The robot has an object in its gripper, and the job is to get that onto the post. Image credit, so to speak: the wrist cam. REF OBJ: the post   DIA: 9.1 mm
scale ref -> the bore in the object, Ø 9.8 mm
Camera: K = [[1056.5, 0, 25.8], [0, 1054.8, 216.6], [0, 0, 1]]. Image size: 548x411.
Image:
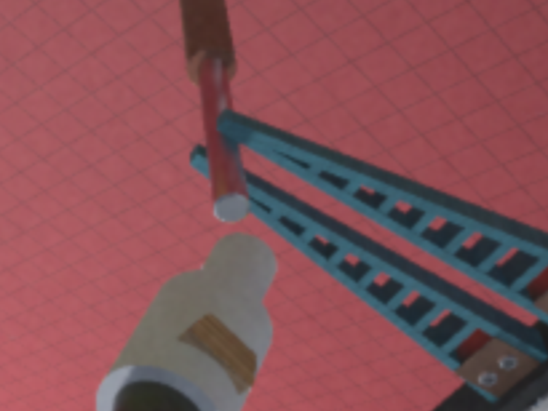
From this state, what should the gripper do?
Tilt the object's tail end 20° to the right and 9° further from the camera, pivoting on its leading end. Move the object 1.2 mm to the left and 6.5 mm further from the camera. Then push it straight on.
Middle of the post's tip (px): (231, 209)
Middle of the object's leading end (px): (244, 260)
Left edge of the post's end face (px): (216, 212)
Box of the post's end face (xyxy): [216, 197, 247, 222]
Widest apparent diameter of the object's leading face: 67 px
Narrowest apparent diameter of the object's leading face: 53 px
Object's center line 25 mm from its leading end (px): (210, 323)
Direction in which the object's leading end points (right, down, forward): [0.43, -0.49, 0.76]
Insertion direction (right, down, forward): [0.07, -0.60, 0.80]
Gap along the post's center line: 27.8 mm
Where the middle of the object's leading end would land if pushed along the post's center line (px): (233, 188)
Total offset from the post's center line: 6.6 mm
